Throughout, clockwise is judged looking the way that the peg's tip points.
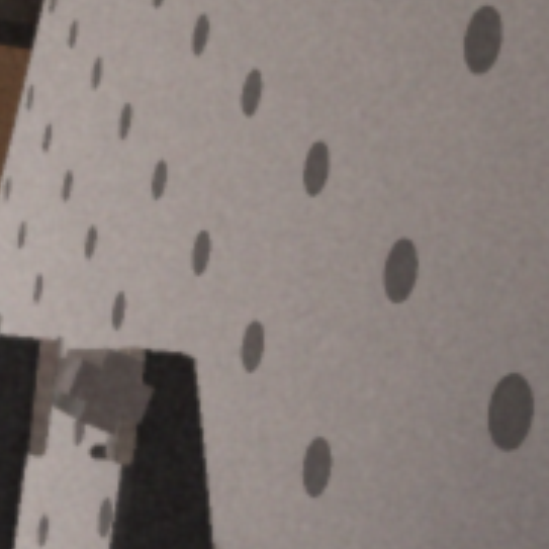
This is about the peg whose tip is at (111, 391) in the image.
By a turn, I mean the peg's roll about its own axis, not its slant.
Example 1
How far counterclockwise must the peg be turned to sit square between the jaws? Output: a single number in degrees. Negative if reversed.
-16
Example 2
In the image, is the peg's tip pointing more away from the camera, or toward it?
toward
